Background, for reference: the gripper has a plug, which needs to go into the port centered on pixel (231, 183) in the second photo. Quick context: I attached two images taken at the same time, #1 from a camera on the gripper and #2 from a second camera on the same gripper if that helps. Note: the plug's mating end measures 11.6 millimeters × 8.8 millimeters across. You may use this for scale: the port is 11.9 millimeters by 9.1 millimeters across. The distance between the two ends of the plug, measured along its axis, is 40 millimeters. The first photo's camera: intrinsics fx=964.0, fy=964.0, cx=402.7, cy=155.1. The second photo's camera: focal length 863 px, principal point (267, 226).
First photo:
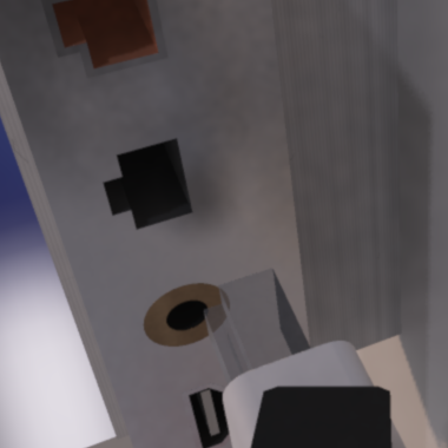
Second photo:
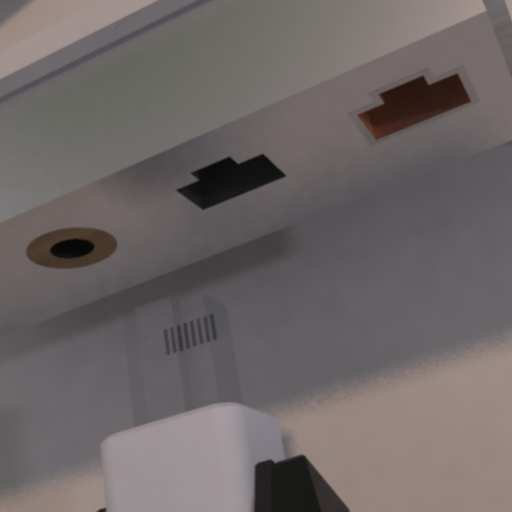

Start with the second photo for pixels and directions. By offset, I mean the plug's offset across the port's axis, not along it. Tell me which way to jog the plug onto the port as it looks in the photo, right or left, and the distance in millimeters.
Right, 9.7 millimeters
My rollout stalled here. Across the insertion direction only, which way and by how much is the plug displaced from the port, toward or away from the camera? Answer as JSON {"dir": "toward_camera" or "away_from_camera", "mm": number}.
{"dir": "away_from_camera", "mm": 11.6}
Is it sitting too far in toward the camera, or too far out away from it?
Too far out away from it
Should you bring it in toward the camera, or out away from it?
In toward the camera
